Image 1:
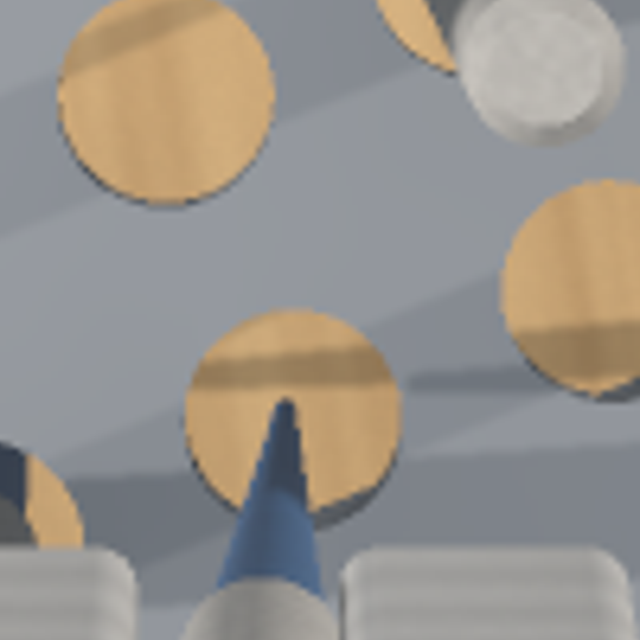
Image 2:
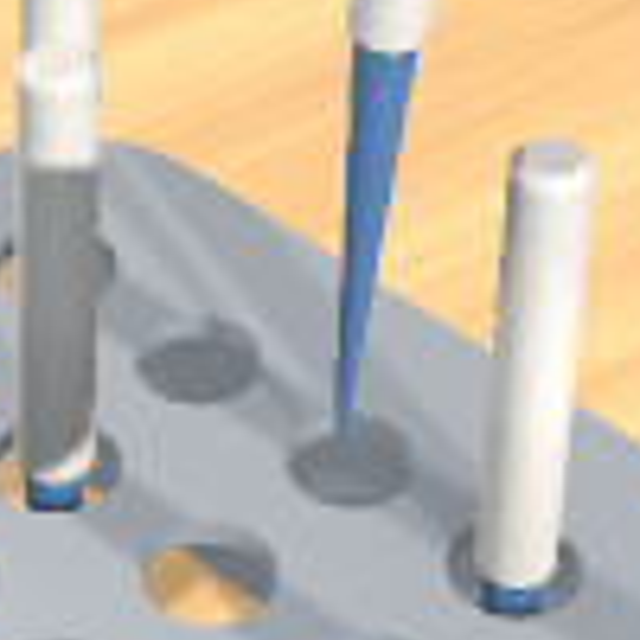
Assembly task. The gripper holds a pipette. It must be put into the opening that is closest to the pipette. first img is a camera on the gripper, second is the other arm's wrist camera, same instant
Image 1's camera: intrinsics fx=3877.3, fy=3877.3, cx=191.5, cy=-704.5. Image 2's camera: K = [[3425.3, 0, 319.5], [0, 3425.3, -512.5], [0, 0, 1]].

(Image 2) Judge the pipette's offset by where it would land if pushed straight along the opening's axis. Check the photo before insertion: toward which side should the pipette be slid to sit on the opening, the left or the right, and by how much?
The right, 1.0 mm

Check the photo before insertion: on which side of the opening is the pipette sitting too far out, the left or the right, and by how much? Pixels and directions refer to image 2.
The left, 1.0 mm

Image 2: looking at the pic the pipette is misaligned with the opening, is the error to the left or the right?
to the left

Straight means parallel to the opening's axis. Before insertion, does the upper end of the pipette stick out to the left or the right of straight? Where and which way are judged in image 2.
right

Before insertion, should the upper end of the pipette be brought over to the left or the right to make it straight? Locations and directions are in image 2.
left

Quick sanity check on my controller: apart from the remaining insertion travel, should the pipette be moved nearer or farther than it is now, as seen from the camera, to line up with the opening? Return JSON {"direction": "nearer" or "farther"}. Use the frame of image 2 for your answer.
{"direction": "farther"}

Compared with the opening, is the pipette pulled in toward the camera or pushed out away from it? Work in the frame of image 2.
Pulled in
